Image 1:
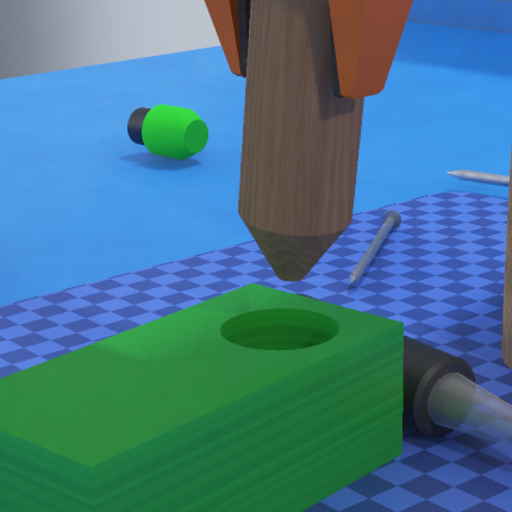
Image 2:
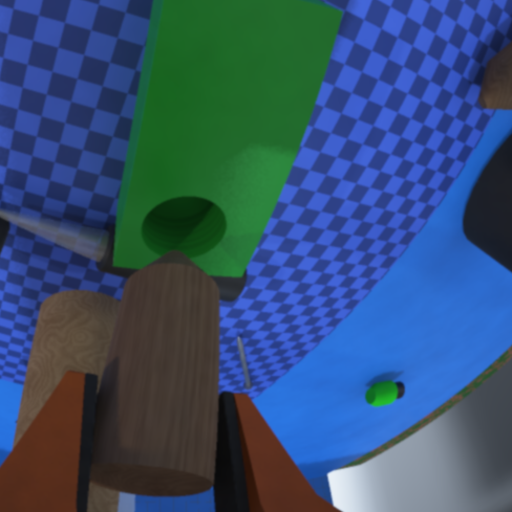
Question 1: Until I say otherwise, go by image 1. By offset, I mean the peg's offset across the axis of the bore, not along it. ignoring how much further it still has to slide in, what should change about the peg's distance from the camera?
make it farther

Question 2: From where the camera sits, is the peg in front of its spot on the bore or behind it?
in front

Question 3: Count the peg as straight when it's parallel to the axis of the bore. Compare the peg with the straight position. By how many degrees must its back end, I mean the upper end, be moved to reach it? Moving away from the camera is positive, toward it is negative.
+6°

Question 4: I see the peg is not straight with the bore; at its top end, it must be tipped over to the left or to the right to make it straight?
It must be tipped to the left.

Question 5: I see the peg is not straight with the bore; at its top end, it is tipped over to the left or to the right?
It is tipped to the right.

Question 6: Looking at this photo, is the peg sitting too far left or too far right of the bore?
It's sitting too far right.

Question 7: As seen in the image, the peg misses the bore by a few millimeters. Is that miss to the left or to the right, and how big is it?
To the right, 2.3 mm
